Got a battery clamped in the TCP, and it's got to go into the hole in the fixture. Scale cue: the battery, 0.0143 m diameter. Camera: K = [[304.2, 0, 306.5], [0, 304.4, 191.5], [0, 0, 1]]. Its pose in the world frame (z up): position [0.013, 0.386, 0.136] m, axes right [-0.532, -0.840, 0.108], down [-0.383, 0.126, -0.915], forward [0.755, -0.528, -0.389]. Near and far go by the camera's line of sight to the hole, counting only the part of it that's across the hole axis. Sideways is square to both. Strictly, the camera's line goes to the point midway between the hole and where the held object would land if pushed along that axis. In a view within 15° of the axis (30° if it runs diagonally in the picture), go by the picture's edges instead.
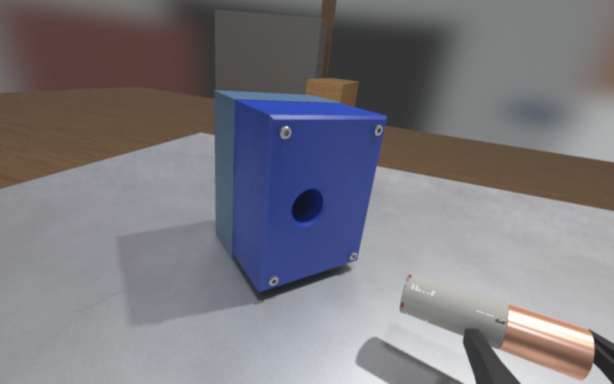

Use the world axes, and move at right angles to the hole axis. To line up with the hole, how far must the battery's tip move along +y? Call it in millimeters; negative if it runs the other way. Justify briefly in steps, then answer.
Move down in the image ≈ -2.3 mm, along [0.00, 0.65, -0.76]
Move farther from the camera ≈ -24.9 mm, along [0.00, -0.76, -0.65]
y: -2.3 × 0.65 + -24.9 × -0.76 = 17.4 mm
Answer: 17.4
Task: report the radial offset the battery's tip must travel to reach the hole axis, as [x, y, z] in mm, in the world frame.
[0.0, 17.5, 17.8]
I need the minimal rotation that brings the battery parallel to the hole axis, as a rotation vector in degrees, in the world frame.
[0, -5, -28]
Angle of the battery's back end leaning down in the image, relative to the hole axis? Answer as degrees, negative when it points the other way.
-21
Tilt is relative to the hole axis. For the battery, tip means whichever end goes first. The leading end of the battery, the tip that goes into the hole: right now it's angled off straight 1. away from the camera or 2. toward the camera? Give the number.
2
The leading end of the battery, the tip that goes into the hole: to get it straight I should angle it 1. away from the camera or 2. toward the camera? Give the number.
1
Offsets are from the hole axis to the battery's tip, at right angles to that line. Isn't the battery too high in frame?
No
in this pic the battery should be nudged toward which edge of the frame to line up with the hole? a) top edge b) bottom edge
a
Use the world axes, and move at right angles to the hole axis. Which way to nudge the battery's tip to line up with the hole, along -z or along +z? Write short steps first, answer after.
Move down in the image ≈ -2.3 mm, along [0.00, 0.65, -0.76]
Move farther from the camera ≈ -24.9 mm, along [0.00, -0.76, -0.65]
z: -2.3 × -0.76 + -24.9 × -0.65 = 17.9 mm
Answer: +z
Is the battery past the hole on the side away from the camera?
Yes
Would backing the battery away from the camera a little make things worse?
Yes
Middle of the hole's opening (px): (309, 207)
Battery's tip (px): (404, 291)
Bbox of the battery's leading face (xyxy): [398, 272, 410, 311]
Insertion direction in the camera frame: [-0.53, -0.38, 0.75]
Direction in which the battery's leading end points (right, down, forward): [-0.87, -0.21, 0.45]
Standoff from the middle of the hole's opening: 39.5 mm
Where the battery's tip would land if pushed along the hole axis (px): (337, 236)
